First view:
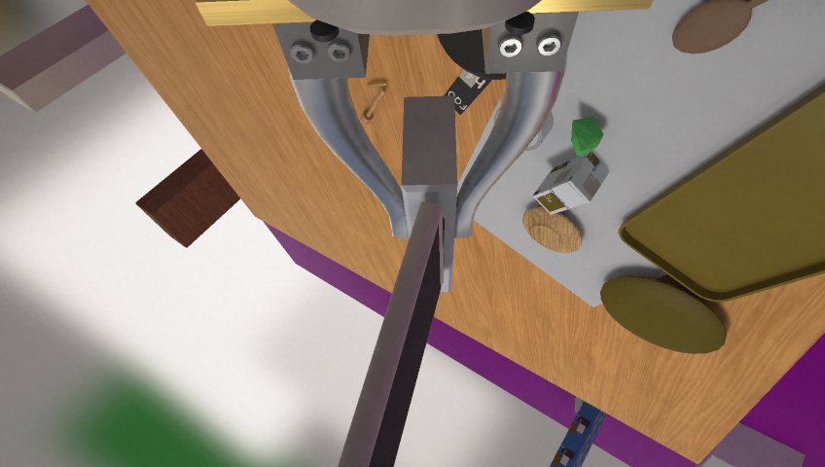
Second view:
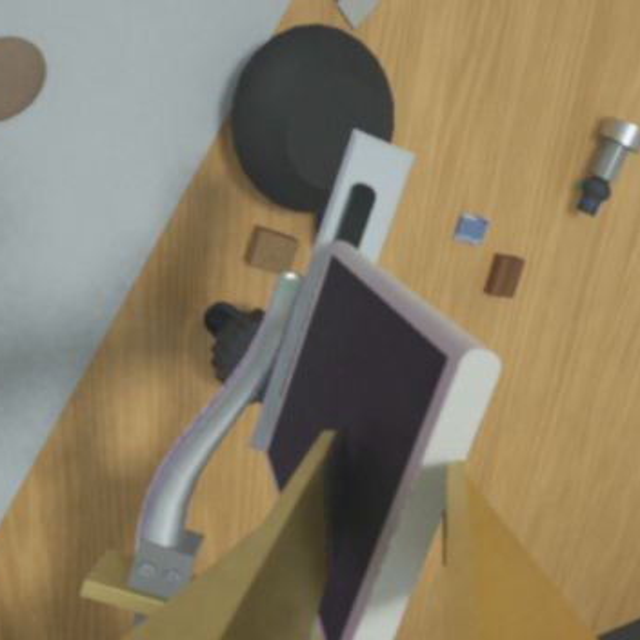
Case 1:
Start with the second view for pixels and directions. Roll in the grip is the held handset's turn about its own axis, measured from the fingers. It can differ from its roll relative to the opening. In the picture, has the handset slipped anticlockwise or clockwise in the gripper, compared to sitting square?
clockwise
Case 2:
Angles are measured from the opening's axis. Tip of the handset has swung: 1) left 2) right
1
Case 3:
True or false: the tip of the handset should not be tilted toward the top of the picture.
True
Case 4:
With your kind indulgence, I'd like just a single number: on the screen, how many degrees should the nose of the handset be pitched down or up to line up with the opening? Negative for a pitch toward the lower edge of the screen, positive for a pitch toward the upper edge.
-5°
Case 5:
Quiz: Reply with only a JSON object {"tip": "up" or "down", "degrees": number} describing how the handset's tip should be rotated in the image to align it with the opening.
{"tip": "down", "degrees": 5}
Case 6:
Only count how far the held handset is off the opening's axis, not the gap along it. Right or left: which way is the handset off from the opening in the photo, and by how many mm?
Left, 5.7 mm
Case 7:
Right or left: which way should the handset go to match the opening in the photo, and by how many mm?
Right, 5.7 mm
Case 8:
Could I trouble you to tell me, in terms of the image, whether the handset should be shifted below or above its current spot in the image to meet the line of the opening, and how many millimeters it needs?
Above, 14.9 mm
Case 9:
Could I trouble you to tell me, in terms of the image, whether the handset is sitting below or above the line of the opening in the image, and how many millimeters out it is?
Below, 14.9 mm
